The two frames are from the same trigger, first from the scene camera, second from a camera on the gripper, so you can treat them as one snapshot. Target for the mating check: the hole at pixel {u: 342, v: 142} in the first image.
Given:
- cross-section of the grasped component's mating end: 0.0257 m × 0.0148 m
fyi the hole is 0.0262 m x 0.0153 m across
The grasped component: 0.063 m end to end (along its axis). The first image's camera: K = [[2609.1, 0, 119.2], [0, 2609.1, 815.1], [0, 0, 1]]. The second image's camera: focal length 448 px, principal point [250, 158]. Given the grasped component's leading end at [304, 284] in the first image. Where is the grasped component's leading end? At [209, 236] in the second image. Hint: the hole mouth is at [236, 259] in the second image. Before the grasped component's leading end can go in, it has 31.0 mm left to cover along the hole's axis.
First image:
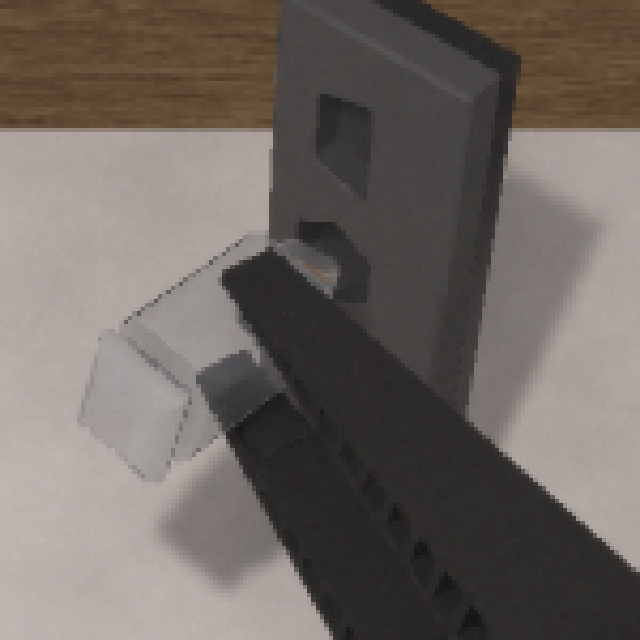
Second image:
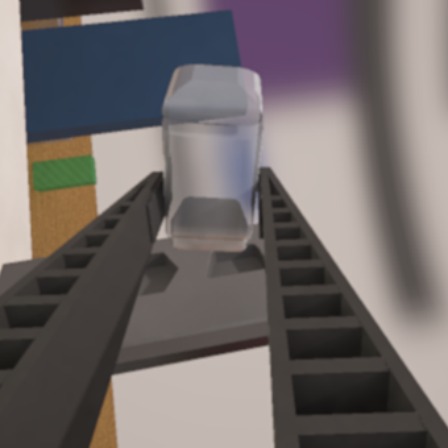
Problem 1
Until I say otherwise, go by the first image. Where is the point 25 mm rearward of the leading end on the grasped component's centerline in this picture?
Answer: [229, 337]

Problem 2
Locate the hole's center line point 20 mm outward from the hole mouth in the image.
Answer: [284, 190]

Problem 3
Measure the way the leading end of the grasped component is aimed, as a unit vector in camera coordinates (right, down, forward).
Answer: [0.67, -0.56, 0.50]

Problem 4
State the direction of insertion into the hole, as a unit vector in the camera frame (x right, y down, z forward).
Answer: [0.67, -0.63, 0.39]

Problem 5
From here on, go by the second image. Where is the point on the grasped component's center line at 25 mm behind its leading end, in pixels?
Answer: [211, 180]

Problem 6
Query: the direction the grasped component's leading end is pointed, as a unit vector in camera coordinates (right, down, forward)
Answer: [-0.08, 0.83, 0.55]

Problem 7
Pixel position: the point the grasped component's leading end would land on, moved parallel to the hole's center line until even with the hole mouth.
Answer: [217, 291]

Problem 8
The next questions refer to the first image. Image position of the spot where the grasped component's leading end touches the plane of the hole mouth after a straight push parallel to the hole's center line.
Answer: [392, 207]

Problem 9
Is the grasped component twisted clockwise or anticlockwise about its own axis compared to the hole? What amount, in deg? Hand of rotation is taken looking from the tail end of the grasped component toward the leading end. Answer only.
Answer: Clockwise, 9.5 deg

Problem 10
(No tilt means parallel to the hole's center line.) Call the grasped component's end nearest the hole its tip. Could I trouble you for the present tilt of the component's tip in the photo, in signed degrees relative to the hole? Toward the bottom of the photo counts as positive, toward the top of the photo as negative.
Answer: +4.1°

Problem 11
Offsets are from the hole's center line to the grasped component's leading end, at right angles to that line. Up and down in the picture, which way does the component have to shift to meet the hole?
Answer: Up

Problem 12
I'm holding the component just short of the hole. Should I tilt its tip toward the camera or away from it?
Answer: Toward the camera.

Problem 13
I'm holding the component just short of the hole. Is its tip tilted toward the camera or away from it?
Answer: Away from the camera.

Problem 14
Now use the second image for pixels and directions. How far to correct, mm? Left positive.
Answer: -9.3 mm

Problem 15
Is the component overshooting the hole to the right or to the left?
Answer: left
